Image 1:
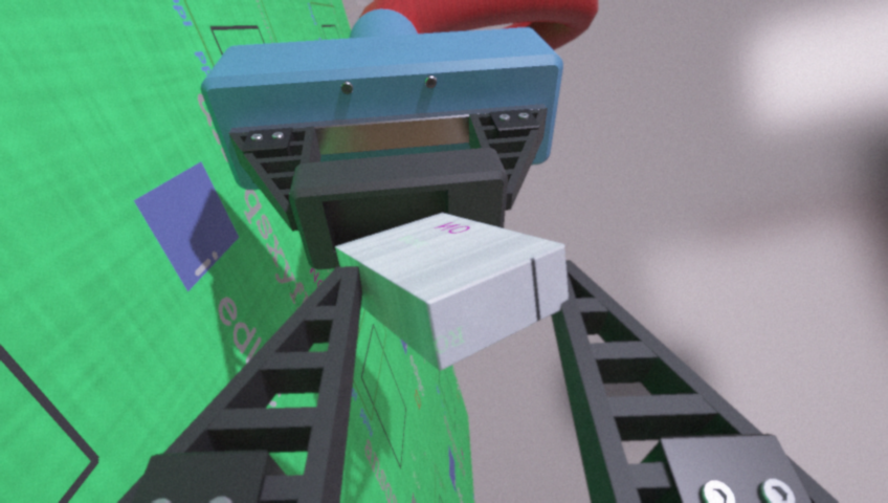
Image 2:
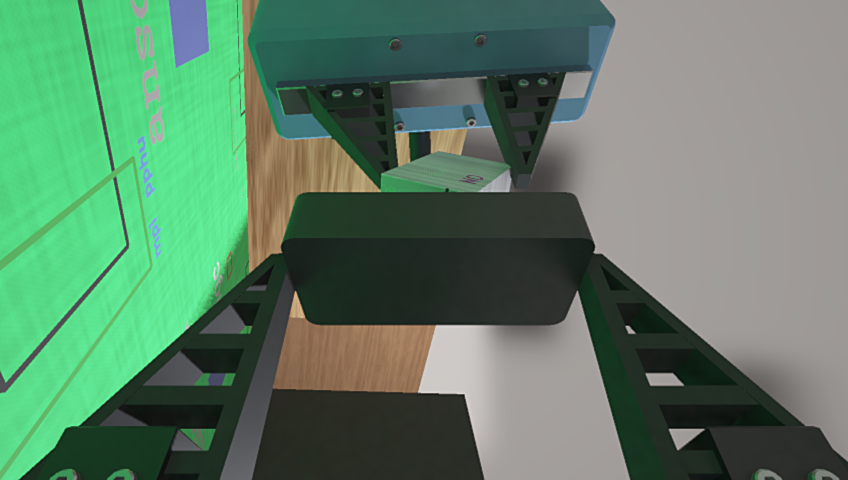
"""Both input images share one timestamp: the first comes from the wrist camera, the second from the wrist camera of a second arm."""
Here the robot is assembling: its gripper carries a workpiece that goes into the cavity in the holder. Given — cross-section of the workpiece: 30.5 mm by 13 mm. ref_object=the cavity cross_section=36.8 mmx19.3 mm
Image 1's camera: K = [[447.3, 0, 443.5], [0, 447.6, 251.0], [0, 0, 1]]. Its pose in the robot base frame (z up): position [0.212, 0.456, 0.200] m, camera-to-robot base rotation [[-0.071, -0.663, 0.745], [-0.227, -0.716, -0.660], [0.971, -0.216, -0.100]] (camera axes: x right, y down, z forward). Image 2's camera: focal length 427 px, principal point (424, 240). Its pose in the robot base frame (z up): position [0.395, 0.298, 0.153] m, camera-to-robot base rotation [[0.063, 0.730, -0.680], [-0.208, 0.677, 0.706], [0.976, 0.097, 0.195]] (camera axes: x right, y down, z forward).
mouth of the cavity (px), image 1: (389, 221)
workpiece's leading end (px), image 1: (396, 252)
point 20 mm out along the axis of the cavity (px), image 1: (392, 266)
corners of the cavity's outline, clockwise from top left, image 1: (321, 201), (448, 189), (449, 240), (333, 252)
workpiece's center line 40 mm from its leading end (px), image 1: (489, 296)
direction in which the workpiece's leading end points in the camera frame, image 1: [-0.52, -0.20, 0.83]
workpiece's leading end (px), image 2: (423, 204)
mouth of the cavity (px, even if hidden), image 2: (417, 242)
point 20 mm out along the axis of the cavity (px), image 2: (418, 192)
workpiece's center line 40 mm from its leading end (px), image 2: (468, 176)
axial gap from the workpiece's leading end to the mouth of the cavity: 21.6 mm
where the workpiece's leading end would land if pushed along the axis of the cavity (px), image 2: (423, 258)
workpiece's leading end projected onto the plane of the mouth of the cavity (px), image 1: (392, 205)
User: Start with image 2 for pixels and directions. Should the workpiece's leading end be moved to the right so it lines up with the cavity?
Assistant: no
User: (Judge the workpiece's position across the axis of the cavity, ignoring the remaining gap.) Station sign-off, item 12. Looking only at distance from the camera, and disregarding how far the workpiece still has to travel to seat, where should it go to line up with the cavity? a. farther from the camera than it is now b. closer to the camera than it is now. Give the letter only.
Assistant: b
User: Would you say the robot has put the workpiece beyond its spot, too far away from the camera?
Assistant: Yes
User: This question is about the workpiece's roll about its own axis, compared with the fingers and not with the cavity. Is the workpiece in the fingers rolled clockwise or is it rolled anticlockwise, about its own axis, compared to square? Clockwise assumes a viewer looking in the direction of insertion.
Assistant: anticlockwise
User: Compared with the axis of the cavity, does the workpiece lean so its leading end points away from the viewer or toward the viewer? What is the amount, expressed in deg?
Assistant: toward, 24°
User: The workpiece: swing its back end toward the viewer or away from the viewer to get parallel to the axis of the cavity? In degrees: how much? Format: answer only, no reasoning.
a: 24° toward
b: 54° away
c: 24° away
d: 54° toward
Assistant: a
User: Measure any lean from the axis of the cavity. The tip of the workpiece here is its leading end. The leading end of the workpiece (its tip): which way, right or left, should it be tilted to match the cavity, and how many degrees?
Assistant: Right, 26°
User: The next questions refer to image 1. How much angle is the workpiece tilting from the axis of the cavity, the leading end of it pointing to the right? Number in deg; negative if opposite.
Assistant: -24
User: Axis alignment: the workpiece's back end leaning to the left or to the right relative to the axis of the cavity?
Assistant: right
